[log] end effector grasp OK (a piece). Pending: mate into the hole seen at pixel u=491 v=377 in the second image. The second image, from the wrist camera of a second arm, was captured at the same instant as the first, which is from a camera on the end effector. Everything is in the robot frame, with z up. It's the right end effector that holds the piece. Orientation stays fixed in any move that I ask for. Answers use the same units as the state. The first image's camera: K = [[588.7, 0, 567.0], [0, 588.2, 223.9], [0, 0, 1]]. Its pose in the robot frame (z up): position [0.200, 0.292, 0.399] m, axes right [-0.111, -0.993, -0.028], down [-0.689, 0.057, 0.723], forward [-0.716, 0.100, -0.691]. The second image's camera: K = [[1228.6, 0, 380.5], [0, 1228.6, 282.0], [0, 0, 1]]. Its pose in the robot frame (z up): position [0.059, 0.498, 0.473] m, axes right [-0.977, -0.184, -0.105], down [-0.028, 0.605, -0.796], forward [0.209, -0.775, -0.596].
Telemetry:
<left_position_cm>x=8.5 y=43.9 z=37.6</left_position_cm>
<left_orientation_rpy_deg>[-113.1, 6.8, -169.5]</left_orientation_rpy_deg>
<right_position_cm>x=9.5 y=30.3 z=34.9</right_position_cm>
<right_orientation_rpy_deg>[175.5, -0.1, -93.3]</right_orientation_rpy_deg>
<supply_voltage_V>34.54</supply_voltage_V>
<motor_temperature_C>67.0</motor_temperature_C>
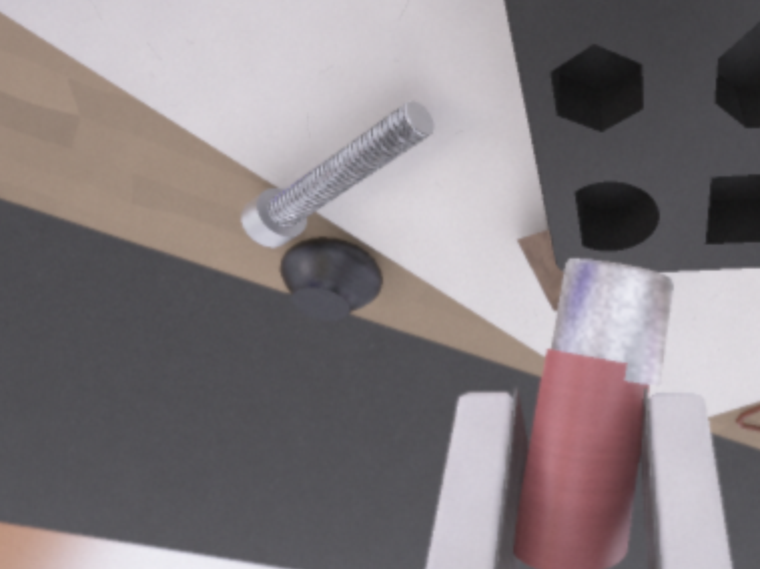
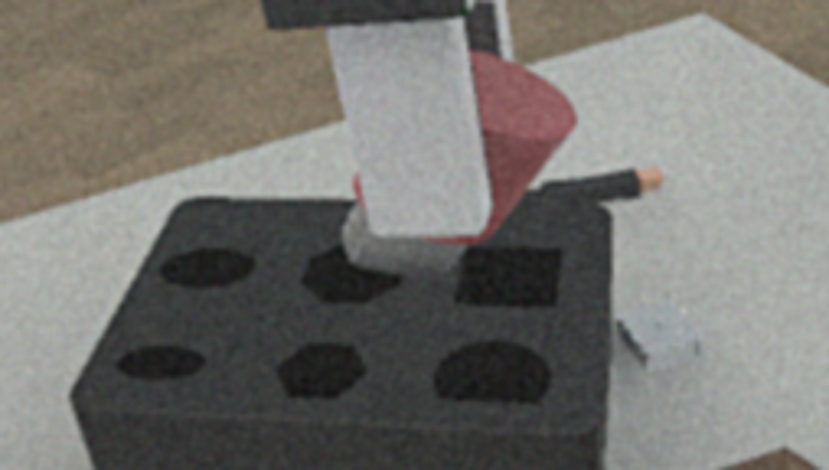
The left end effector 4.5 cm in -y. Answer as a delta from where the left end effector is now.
x=0.0 y=-4.5 z=0.0
